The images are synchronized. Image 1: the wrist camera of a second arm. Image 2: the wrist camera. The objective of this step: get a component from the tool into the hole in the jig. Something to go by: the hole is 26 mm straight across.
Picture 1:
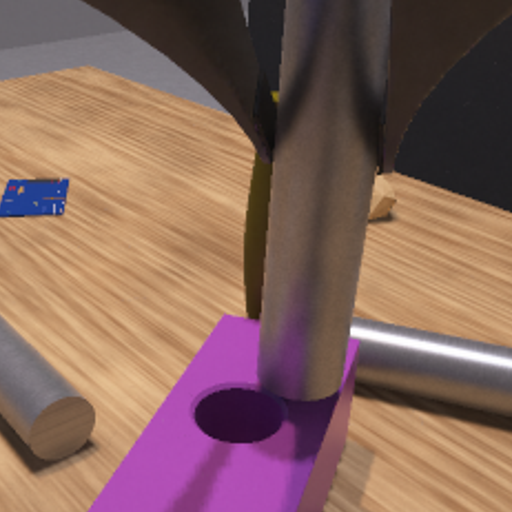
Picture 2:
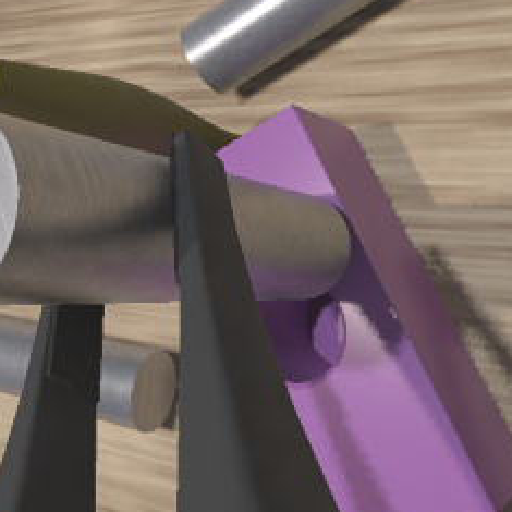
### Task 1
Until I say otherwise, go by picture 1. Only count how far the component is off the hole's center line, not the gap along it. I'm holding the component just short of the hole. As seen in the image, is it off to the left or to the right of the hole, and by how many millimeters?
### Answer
To the right, 16.9 mm

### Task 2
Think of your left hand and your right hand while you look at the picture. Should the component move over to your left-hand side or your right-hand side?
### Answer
It should move over to the left-hand side.

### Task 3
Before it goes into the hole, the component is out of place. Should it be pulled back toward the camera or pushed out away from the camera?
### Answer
Pulled back

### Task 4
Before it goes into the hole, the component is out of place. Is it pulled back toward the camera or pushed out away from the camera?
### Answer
Pushed out

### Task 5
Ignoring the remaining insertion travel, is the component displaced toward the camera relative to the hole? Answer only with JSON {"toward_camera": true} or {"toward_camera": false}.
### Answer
{"toward_camera": false}
